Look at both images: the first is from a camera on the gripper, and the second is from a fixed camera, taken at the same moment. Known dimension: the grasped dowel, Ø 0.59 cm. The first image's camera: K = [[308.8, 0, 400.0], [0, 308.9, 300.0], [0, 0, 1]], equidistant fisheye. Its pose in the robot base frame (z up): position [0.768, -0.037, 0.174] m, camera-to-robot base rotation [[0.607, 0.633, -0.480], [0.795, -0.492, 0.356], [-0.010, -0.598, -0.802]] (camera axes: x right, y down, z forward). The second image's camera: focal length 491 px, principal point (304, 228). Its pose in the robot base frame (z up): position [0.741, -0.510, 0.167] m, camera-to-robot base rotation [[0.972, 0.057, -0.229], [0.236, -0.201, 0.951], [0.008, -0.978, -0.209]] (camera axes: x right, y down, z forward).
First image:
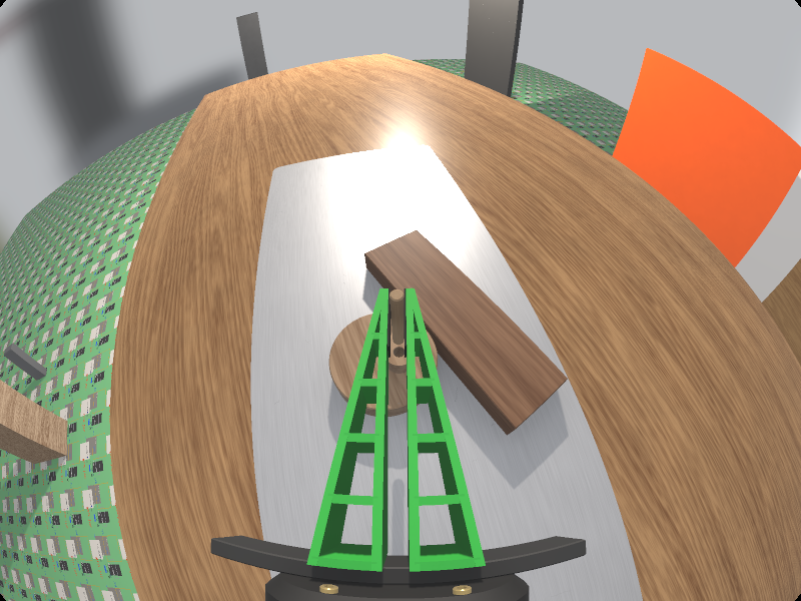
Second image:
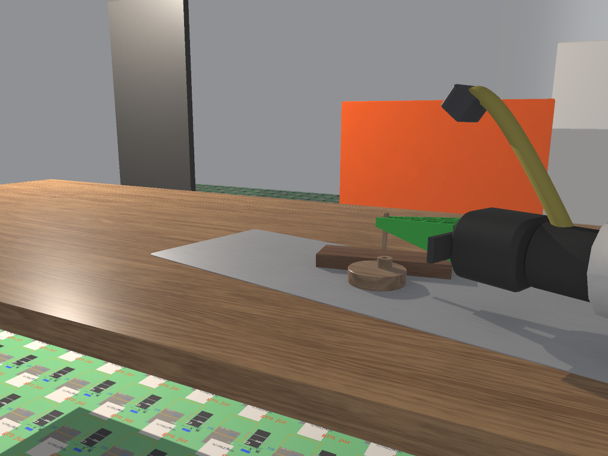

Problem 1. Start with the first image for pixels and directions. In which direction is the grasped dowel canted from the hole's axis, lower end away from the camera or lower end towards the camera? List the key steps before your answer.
If it were straight, the grasped dowel would be seen about 29° from end-on
It's seen about 27° from end-on
Its upper end leans 29 - 27 = 2° towards the camera, so its lower end points away from the camera
=> away
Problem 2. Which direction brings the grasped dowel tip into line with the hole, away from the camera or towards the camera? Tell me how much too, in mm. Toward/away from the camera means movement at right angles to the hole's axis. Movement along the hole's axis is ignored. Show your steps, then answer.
The first image: lower end at (398, 340), hole at (399, 352)
The second image: lower end at (383, 249), hole at (384, 257)
Let g be the gap along the axis, d the offset away from the first image's camera, and s the offset to the right in the first image
s ≈ -0.1 mm
In the first image it looks 6.2 mm out along the axis: 0.46 g + 0.89 d = 6.2
In the second image it looks 9.0 mm out along the axis: 0.96 g + 0.17 d + 0.2 s = 9.0
Solving: g = 9.0 mm, d = 2.3 mm
=> 2.3 mm towards
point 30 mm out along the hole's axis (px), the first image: (398, 321)
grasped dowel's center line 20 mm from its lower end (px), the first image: (397, 320)
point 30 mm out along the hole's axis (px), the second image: (386, 230)
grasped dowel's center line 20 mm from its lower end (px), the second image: (384, 231)
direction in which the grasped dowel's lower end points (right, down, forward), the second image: [-0.03, 0.97, 0.24]
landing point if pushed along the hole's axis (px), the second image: (383, 257)
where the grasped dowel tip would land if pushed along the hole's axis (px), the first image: (398, 348)
